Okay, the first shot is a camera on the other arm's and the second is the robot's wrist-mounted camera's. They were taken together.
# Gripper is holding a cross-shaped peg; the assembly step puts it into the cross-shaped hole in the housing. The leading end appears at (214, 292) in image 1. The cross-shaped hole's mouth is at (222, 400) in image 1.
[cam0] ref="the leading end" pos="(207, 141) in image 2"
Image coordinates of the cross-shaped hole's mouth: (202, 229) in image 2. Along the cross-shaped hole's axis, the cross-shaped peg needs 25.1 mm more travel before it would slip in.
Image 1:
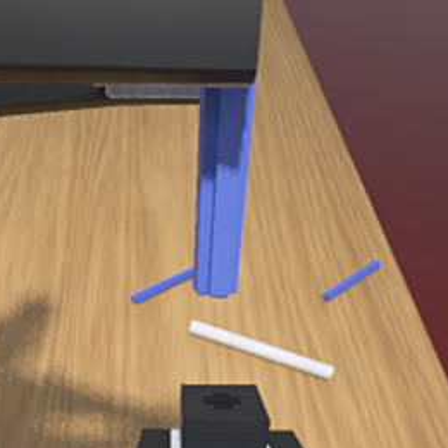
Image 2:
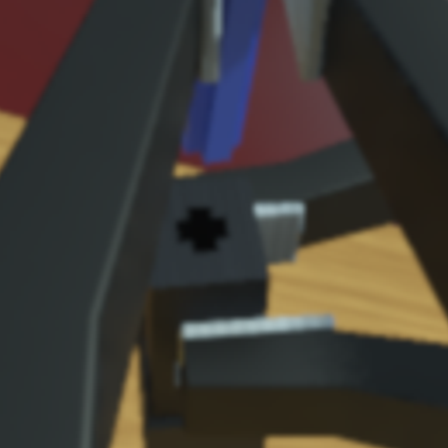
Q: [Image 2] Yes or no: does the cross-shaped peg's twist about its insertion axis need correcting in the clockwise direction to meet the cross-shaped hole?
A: Yes
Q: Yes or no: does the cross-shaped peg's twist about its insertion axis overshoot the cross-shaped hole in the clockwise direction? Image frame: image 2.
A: No
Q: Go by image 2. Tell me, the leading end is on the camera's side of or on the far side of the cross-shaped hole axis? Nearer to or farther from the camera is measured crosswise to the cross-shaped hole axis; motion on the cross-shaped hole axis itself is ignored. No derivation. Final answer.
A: Camera's side
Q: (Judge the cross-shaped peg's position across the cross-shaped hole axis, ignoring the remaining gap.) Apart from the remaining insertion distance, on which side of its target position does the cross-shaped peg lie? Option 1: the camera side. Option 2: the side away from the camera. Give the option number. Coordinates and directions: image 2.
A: 1
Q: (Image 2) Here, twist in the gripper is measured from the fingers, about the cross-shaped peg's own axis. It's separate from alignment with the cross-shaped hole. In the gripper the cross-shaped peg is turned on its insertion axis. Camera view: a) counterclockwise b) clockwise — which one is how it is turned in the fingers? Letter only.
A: a
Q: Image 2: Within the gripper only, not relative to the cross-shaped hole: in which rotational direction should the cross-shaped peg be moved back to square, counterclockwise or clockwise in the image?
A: Clockwise
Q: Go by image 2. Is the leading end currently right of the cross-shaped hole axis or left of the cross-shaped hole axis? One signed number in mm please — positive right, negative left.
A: 0.5
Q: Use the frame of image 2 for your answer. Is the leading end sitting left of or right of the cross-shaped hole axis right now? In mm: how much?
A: Right, 0.5 mm
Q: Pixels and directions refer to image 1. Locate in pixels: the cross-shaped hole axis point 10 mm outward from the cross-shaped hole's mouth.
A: (224, 360)
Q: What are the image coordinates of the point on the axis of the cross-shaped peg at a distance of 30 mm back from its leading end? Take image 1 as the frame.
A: (225, 121)
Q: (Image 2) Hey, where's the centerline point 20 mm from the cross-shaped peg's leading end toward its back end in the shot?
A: (224, 42)
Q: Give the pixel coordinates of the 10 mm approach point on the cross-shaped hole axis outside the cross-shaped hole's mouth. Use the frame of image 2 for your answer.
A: (203, 189)
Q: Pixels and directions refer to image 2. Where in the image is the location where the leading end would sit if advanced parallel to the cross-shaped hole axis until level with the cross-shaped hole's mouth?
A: (204, 245)
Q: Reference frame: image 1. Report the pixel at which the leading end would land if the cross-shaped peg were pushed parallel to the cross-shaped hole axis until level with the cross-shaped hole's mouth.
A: (208, 400)
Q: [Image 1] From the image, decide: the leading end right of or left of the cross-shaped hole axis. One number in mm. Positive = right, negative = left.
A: -3.1
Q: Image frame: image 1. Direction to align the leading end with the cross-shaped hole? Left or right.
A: Right
